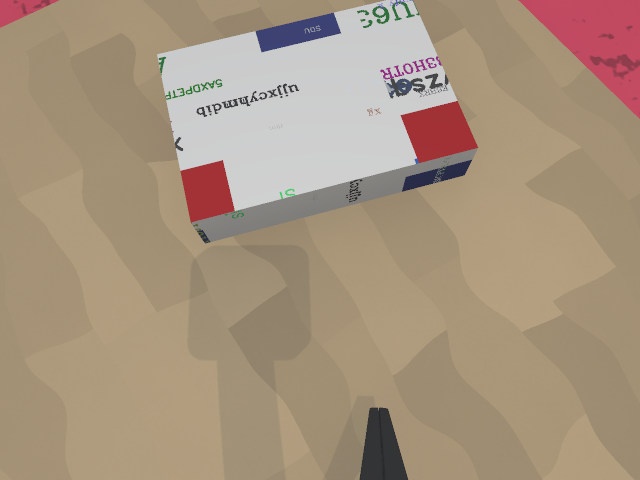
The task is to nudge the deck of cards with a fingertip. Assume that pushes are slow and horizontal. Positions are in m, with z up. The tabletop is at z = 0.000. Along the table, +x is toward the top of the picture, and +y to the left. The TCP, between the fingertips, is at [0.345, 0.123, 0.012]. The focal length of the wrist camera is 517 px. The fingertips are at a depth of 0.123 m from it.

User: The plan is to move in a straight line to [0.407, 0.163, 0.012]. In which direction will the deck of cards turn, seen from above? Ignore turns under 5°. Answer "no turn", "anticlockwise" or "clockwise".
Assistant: clockwise

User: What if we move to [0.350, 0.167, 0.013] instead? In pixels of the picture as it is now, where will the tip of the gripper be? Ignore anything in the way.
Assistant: [194, 396]

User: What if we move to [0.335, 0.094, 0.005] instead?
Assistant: [495, 464]

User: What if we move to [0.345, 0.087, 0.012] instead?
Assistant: [531, 416]

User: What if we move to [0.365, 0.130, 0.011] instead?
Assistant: [346, 336]
